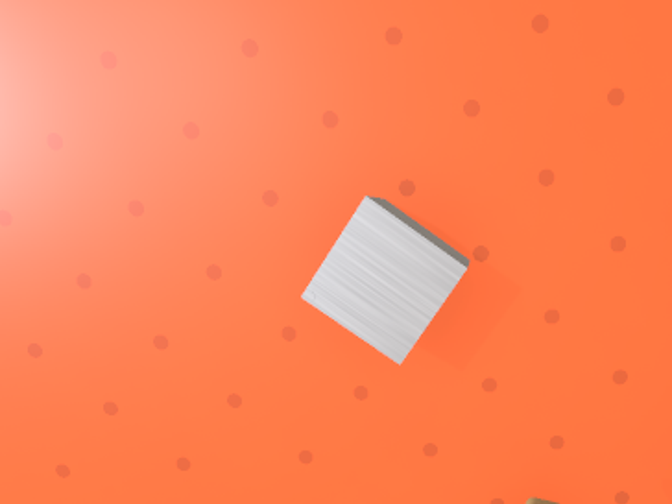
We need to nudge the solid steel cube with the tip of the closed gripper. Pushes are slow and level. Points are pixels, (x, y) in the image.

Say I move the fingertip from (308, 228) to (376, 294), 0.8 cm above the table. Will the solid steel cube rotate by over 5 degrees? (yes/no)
yes
